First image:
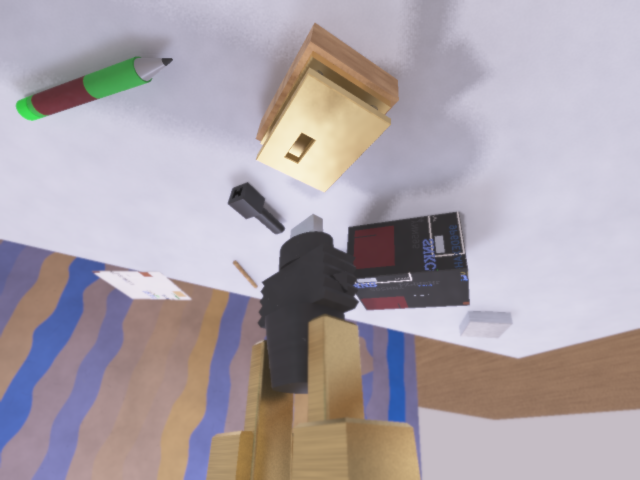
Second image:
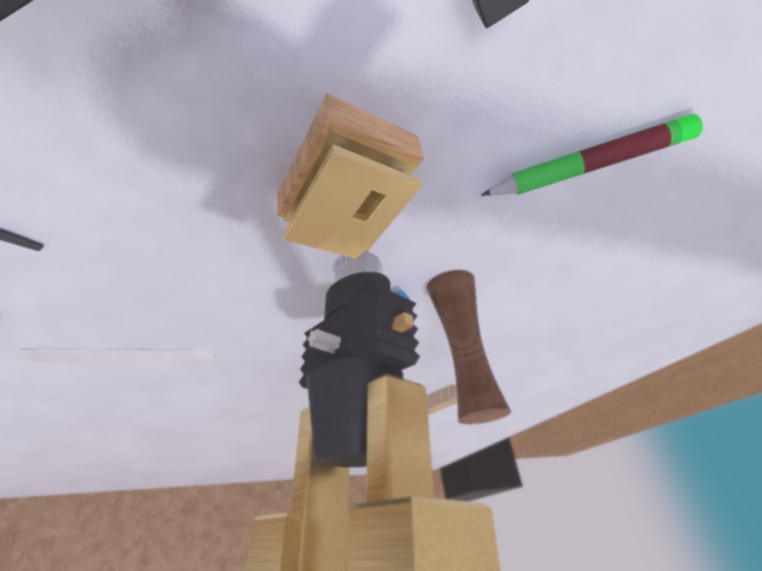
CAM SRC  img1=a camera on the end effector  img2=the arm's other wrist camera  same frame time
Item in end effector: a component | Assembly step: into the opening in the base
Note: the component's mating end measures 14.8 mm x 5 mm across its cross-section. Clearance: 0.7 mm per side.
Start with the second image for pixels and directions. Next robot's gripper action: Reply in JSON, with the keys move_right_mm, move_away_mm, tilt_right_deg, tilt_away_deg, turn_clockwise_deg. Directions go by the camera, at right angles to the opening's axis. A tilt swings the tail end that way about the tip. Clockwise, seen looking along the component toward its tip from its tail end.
{"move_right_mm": 6.4, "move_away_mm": 9.0, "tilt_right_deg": 6, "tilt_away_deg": 0, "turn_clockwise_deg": -10}

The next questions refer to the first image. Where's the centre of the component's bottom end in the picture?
(306, 223)

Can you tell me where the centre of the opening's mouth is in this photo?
(299, 149)

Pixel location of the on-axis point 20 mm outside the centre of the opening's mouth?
(293, 182)

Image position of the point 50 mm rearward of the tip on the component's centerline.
(304, 349)

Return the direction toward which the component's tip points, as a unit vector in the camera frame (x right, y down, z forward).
[-0.01, -0.84, 0.55]

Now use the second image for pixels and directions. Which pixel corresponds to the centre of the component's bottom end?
(358, 263)

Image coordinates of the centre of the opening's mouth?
(368, 207)

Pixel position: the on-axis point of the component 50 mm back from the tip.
(354, 413)

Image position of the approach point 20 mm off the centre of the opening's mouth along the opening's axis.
(374, 246)

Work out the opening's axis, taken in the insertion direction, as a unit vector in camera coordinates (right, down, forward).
[-0.12, -0.83, 0.55]

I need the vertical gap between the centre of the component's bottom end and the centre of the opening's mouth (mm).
34 mm

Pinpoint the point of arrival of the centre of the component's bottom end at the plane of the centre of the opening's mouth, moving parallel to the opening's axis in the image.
(350, 192)

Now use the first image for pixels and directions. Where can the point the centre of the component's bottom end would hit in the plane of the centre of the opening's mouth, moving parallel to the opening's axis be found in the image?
(315, 164)

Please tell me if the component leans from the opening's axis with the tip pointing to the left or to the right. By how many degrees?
Left, 6.0°
